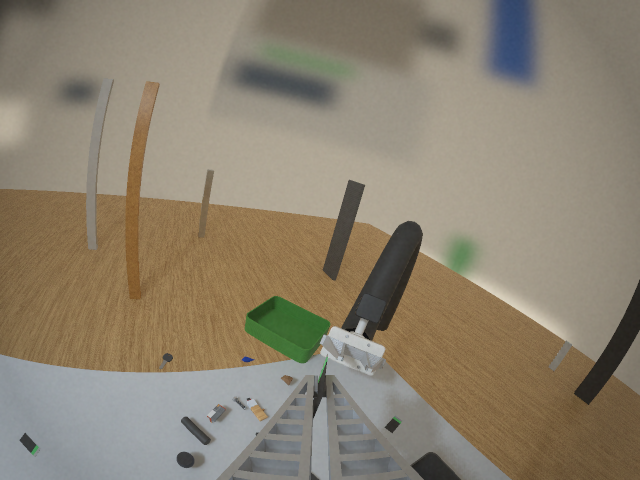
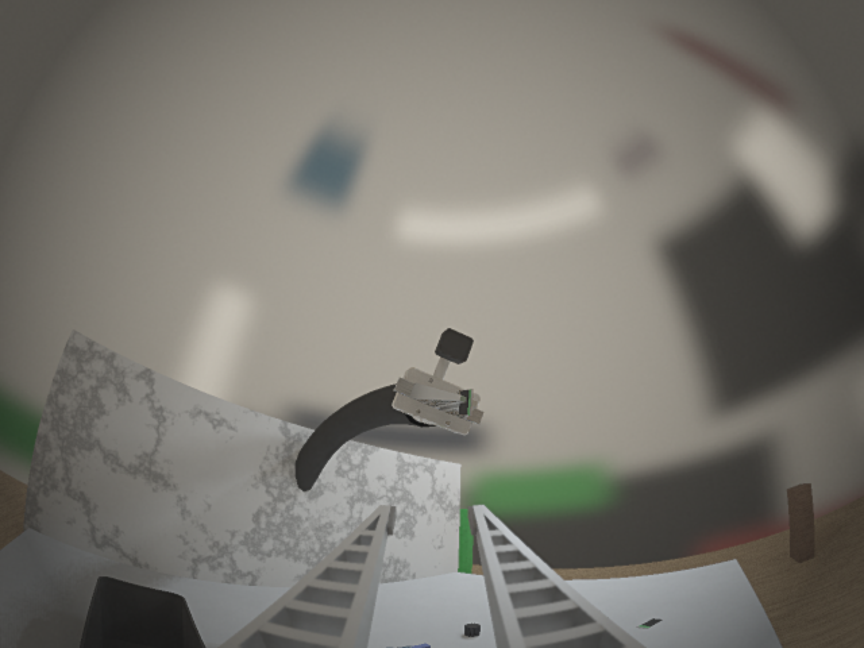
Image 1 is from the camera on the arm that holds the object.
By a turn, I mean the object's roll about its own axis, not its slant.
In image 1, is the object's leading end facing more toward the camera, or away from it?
Away

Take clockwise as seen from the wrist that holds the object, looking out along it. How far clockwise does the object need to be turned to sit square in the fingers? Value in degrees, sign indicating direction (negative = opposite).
-17
